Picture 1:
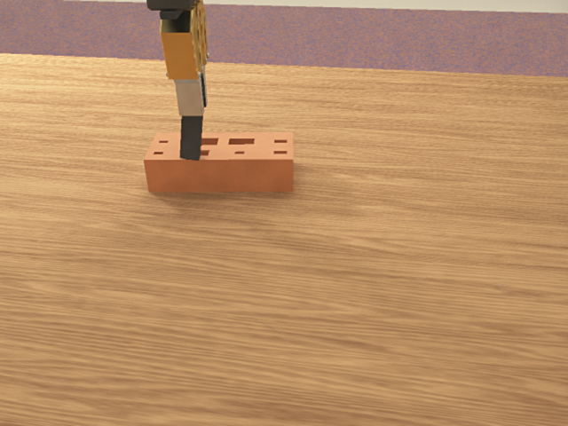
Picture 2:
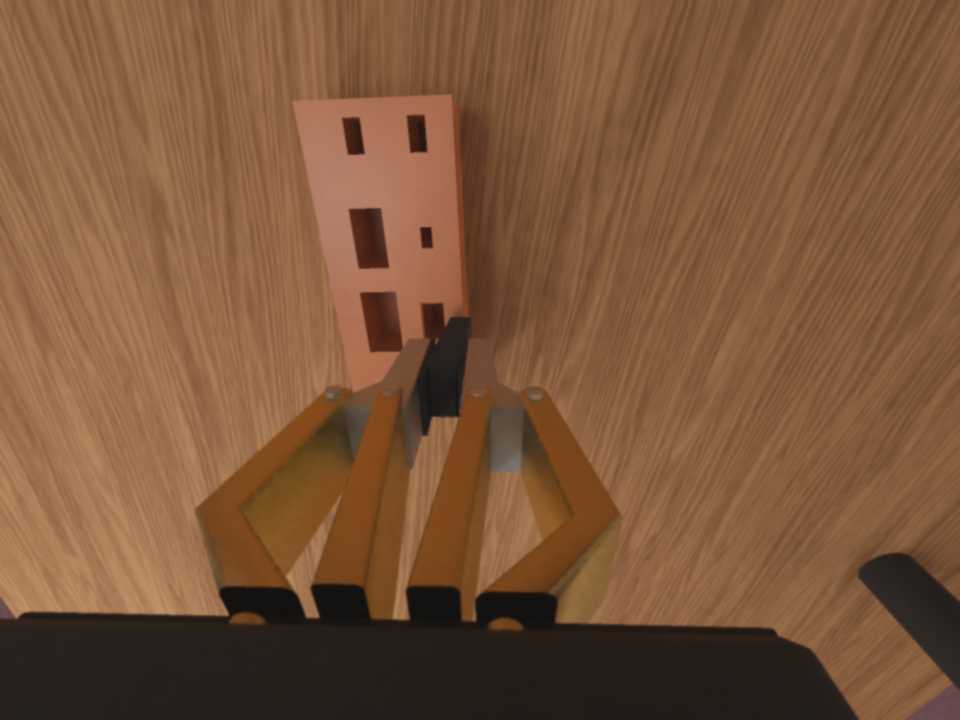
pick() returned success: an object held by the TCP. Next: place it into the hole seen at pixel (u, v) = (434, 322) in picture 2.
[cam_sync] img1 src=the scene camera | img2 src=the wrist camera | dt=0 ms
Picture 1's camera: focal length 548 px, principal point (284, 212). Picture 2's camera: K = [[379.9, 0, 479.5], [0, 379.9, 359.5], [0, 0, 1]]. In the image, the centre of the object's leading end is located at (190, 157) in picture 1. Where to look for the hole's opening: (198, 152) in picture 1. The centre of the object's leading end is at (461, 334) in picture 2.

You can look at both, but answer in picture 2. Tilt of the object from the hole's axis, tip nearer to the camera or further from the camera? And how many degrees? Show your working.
Tip at (461, 334)
50 mm back along its center line: (451, 365)
If it were straight, that would be at (452, 383)
The difference has a component of 16.1 px nearer to the camera
At about 2.23 px/mm, that's 16.1 / 2.23 = 7.2 mm
Its back end leans asin(7.2 / 50) = 8° that way, so its tip points further from the camera
So: further, 8 degrees
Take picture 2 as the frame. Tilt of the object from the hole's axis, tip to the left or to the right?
right
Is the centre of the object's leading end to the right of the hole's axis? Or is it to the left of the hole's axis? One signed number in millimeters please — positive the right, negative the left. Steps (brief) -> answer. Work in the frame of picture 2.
Tip at (461, 334), hole at (434, 322)
Gap along the axis ≈ 1.4 mm
Pushed straight in, it lands at (461, 333)
Its miss has a component of 29.5 px to the right
Scale that way ≈ 1.96 px/mm
Offset = 29.5 / 1.96 = 15.1 mm
So: 15.1
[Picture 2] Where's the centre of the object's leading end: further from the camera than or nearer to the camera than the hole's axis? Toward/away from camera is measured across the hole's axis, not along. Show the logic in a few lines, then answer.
Picture 2: tip at (461, 334), hole at (434, 322)
Picture 1: tip at (190, 157), hole at (198, 152)
Let g be the gap along the axis, d the offset away from picture 2's camera, and s the offset to the right in picture 2
s ≈ 15.1 mm
In picture 2 it looks 1.1 mm out along the axis: 0.38 g + 0.92 d - 0.09 s = 1.1
In picture 1 it looks -4.0 mm out along the axis: 0.9 g + 0.21 d - 0.38 s = -4.0
Solving: g = 1.4 mm, d = 2.1 mm
So: further
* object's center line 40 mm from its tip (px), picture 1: (192, 120)
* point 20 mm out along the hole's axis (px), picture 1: (197, 134)
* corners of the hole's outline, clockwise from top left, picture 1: (190, 150), (209, 150), (207, 155), (188, 155)
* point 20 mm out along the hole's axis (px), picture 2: (428, 337)
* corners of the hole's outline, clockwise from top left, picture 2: (421, 304), (443, 303), (445, 339), (425, 339)
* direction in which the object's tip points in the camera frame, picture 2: [0.03, -0.30, 0.95]
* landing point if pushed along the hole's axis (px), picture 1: (190, 159)
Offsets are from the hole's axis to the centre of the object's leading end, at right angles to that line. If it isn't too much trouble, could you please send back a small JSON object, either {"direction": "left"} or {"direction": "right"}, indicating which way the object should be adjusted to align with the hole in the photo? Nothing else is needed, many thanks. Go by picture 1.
{"direction": "right"}
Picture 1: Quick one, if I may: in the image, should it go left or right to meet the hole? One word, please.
right
